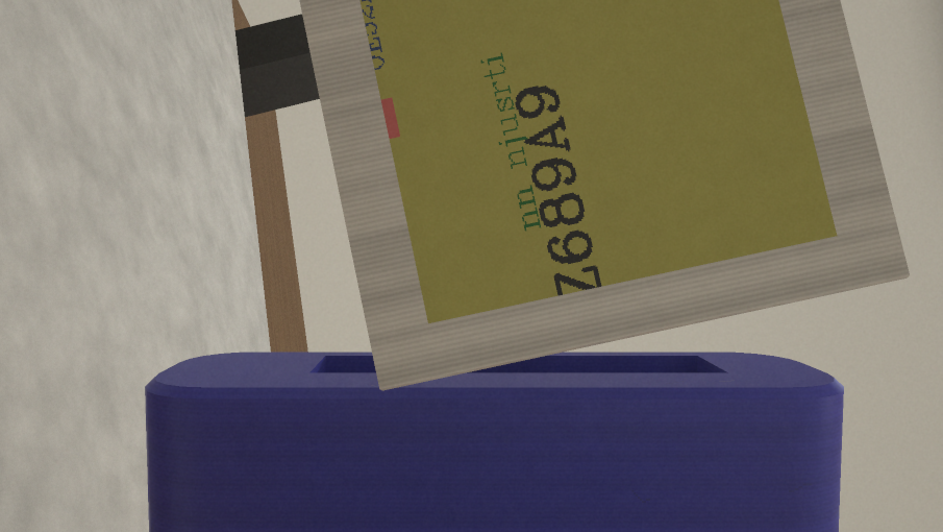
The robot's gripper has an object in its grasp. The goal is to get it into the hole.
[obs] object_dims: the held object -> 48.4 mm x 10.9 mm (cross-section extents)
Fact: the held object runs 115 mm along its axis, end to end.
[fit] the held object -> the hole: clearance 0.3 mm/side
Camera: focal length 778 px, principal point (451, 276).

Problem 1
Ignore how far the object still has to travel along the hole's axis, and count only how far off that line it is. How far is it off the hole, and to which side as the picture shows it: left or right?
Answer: 12.5 mm to the right
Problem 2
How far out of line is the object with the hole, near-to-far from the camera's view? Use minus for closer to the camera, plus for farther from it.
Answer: -20.0 mm
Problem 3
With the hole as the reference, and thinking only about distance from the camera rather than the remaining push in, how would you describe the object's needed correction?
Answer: Further from the camera
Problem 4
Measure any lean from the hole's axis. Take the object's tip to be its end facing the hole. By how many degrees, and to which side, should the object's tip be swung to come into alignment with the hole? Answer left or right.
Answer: 13 degrees, left
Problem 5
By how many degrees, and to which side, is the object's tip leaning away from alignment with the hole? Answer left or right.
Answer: 13 degrees, right
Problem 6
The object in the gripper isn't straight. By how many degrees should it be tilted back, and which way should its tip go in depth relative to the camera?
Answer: 6°, tip away from the camera
